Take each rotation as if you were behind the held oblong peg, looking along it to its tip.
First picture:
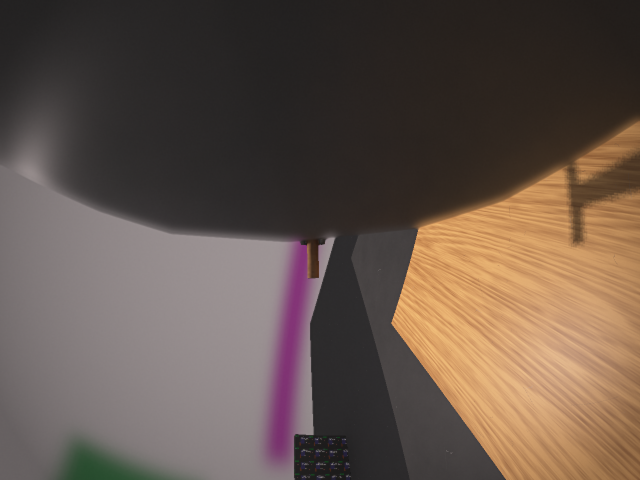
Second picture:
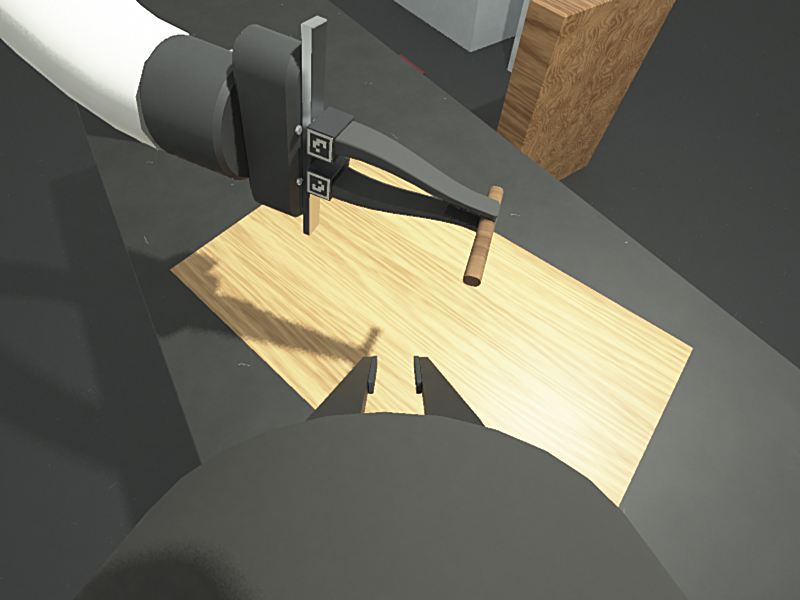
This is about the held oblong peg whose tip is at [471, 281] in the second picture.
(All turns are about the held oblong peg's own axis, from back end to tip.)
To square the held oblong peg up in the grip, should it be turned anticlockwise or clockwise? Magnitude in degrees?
Anticlockwise, 9°
